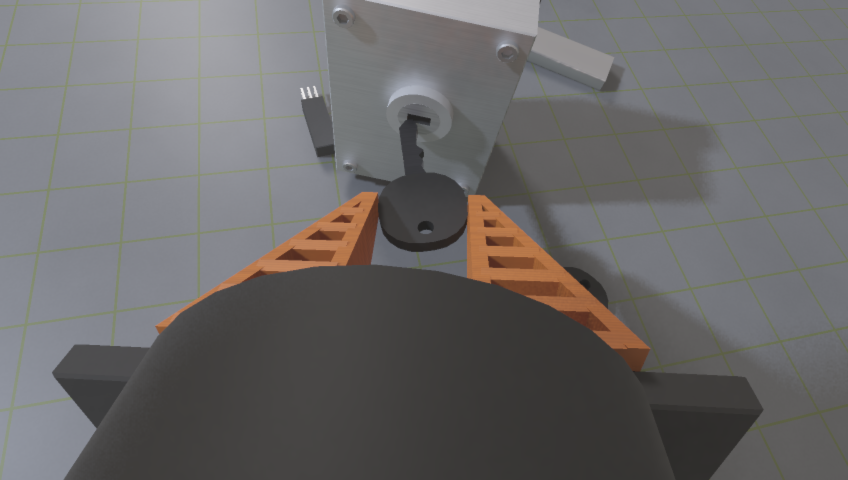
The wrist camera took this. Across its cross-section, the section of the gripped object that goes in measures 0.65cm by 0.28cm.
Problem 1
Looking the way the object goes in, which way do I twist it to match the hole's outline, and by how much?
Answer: Clockwise, 9°

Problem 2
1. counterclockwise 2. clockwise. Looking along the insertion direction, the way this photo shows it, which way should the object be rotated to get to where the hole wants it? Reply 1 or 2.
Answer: 2

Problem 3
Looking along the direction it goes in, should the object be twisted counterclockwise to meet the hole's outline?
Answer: No.

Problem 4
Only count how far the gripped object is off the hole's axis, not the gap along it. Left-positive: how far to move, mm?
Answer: -2.4 mm

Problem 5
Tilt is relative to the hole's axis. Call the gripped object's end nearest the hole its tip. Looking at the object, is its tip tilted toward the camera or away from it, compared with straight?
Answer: away

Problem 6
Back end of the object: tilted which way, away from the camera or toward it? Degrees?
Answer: Toward the camera, 9°

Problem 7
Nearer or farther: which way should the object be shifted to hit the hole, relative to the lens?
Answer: Nearer

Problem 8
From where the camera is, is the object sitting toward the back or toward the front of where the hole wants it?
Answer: back

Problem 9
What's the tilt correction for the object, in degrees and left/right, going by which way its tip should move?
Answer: 15° right

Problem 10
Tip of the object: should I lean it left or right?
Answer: Right.
